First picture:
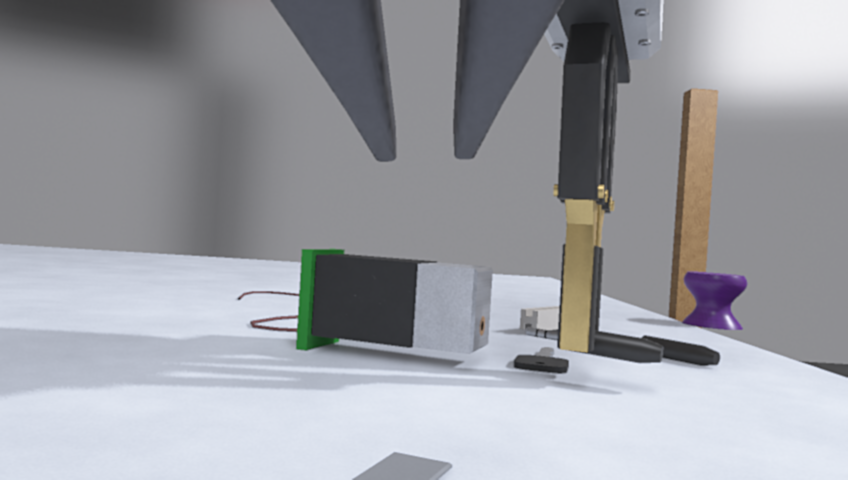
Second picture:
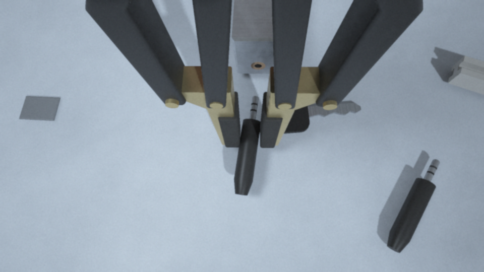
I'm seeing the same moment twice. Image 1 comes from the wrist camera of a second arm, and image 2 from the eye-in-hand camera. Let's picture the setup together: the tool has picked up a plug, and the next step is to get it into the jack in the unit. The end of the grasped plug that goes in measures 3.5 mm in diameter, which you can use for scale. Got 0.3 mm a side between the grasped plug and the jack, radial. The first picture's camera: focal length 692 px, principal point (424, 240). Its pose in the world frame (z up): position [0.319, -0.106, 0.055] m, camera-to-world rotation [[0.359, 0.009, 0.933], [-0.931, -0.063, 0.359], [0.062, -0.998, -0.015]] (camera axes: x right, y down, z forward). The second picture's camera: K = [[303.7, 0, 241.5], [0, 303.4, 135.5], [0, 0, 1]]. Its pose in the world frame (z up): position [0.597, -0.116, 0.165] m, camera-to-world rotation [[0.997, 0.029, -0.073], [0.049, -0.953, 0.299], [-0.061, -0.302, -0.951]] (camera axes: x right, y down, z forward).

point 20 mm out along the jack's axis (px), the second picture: (256, 99)
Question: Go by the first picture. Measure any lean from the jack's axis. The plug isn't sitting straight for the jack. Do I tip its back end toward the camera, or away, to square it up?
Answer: Away
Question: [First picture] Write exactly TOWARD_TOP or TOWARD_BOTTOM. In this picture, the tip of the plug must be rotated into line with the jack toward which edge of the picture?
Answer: TOWARD_BOTTOM
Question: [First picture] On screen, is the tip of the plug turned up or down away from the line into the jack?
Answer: up
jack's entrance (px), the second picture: (258, 65)
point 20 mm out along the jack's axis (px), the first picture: (530, 331)
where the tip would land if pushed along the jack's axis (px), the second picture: (256, 65)
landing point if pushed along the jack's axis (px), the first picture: (481, 325)
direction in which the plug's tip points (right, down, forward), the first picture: [-0.89, -0.11, 0.45]
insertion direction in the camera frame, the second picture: [0.05, -0.95, 0.30]
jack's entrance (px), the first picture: (482, 325)
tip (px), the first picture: (526, 330)
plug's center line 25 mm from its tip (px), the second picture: (249, 141)
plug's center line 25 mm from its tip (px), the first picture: (588, 341)
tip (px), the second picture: (255, 96)
